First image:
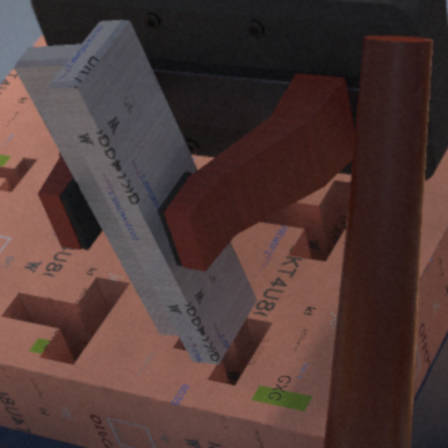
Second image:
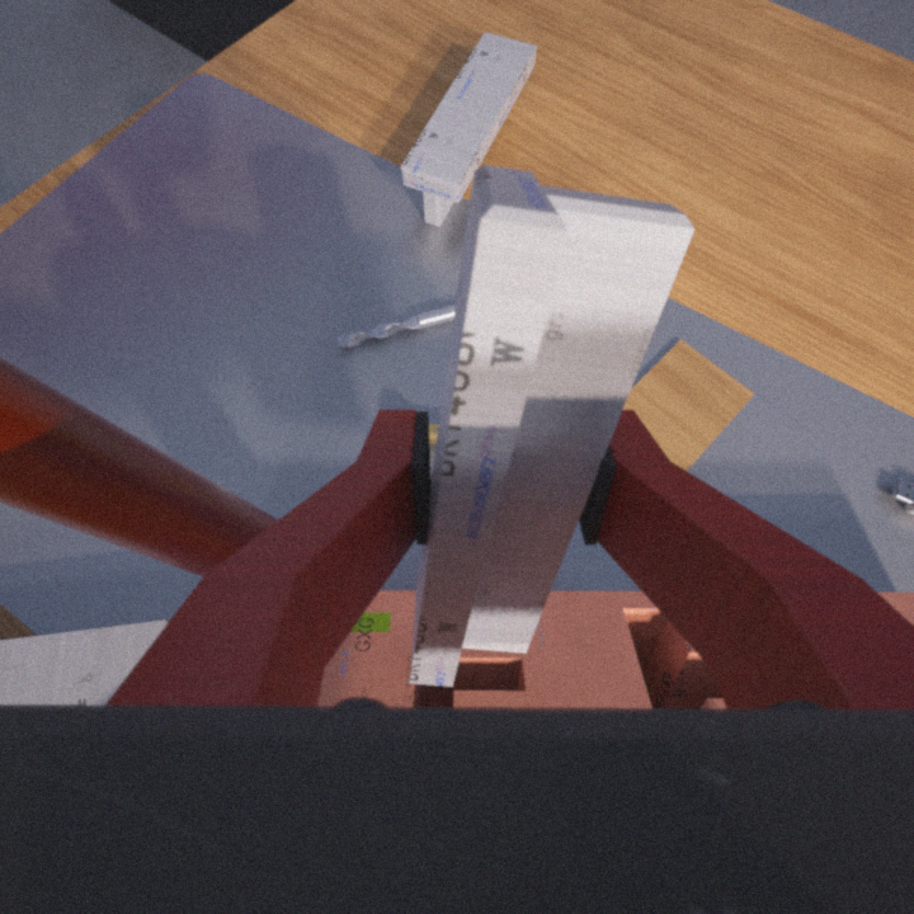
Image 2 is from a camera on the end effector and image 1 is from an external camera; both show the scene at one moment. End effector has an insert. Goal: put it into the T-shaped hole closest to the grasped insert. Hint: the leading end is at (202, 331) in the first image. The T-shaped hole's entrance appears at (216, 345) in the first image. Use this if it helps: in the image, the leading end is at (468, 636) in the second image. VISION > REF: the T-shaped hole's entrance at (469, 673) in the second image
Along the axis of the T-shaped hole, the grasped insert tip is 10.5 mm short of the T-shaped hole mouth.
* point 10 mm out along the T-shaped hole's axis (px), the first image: (208, 323)
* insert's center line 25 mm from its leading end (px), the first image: (171, 270)
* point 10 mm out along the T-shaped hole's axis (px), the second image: (469, 652)
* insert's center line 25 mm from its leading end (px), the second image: (485, 569)
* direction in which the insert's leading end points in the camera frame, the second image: [-0.13, 0.78, 0.61]
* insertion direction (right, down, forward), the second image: [0.01, 0.78, 0.62]
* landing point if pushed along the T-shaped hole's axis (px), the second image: (467, 659)
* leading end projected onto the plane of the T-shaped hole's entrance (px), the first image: (211, 355)

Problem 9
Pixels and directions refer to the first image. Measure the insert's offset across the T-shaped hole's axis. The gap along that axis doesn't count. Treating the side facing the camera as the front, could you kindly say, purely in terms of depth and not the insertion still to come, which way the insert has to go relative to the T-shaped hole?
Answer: Toward the back

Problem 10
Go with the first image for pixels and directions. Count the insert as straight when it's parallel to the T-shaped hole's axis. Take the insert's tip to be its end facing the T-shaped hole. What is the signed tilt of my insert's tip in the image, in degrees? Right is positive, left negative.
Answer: 6°

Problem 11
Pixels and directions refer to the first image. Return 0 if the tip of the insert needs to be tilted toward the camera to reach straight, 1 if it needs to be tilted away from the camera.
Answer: 1

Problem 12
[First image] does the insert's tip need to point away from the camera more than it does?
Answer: yes
